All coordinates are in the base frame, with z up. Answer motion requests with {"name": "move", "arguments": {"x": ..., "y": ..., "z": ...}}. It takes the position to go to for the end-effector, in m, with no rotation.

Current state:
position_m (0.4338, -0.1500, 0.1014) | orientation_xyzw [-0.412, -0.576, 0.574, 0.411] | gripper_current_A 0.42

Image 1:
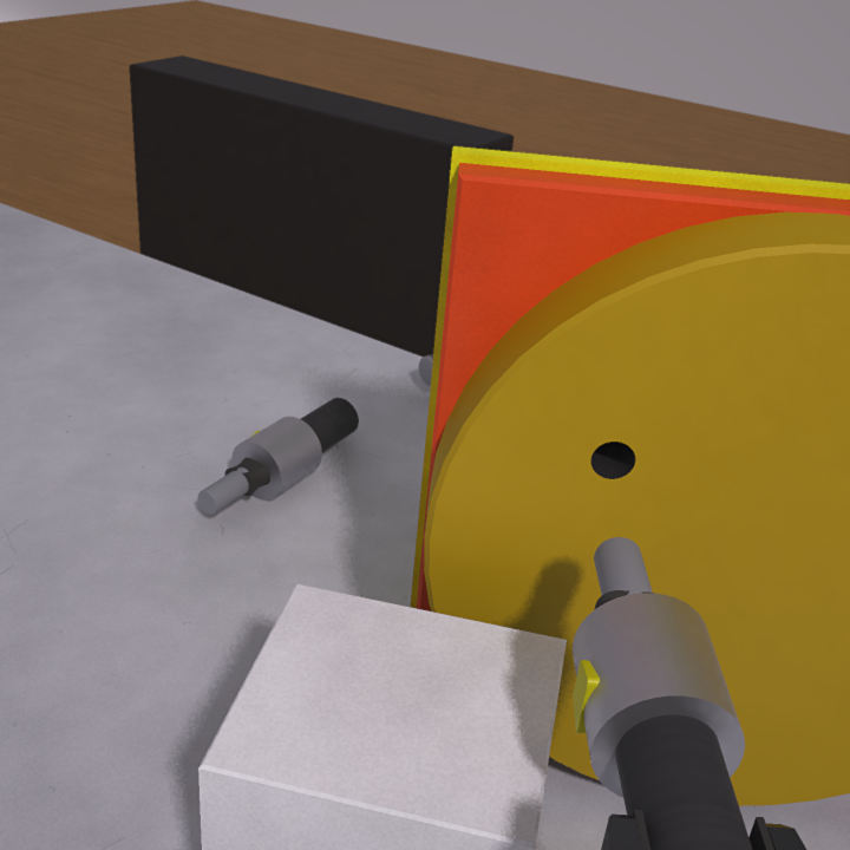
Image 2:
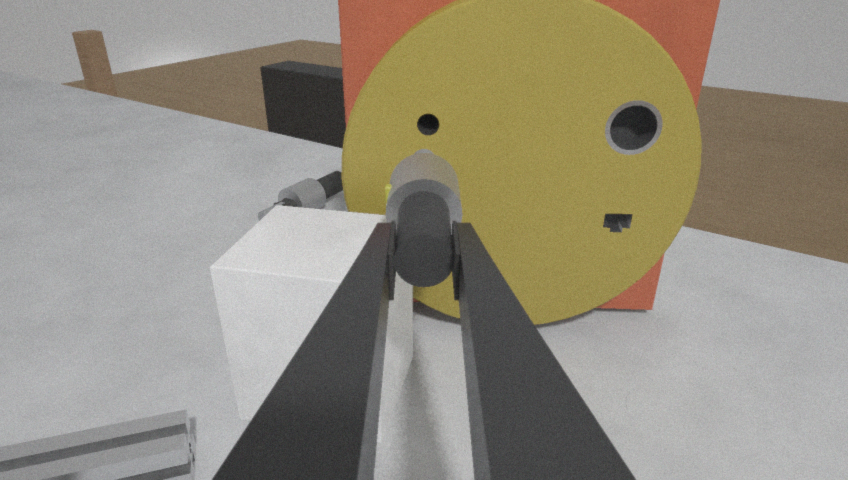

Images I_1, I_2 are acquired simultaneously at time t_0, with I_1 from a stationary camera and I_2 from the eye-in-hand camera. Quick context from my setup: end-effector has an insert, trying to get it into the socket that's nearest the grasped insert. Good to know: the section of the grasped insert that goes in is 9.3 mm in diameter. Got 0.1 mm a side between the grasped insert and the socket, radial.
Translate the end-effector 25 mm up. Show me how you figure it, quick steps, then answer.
Now at (0.4338, -0.1500, 0.1014)
Move by (0.0000, 0.0000, 0.0250)
x: 0.4338 + 0.0000 = 0.4338
y: -0.1500 + 0.0000 = -0.1500
z: 0.1014 + 0.0250 = 0.1264
So: {"name": "move", "arguments": {"x": 0.4338, "y": -0.1500, "z": 0.1264}}
